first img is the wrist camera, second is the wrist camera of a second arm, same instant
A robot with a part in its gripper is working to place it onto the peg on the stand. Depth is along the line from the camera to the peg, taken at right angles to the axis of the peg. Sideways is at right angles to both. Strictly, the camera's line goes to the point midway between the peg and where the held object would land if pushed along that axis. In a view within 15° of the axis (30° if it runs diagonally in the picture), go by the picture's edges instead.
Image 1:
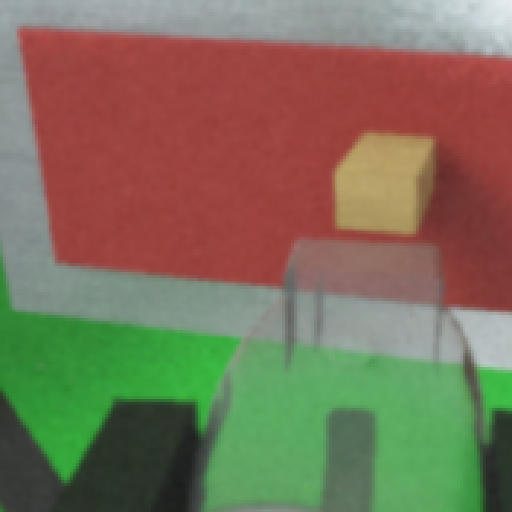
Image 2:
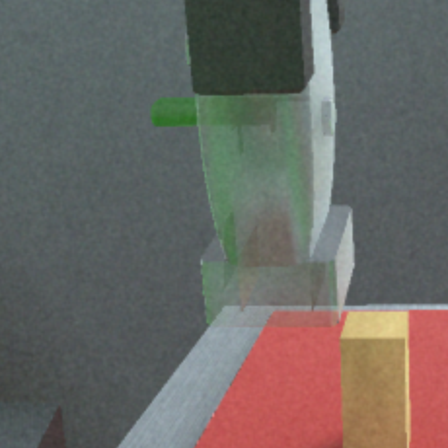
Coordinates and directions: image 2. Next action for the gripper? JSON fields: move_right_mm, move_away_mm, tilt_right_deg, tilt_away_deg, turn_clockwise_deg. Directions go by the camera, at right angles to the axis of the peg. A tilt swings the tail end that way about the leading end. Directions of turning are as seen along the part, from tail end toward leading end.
{"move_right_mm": 12.5, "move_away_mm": -1.6, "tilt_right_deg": 1, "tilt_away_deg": 9, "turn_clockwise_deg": -1}

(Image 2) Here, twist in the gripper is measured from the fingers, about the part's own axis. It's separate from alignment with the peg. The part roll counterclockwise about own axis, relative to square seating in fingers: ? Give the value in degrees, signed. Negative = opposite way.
-1.3
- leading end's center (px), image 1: (367, 295)
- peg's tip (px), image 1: (375, 203)
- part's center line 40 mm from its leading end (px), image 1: (339, 507)
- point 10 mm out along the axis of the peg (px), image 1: (358, 232)
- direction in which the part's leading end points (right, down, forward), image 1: [0.01, -0.37, 0.93]
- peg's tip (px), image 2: (375, 324)
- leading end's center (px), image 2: (285, 293)
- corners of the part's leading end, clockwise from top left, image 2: (239, 263), (355, 263), (338, 328), (204, 327)
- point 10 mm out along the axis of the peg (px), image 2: (373, 254)
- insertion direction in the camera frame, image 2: [0.02, 0.99, 0.12]
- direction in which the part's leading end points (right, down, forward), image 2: [0.03, 0.96, 0.28]
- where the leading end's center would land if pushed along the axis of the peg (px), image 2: (286, 324)
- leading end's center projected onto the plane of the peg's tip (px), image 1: (374, 280)
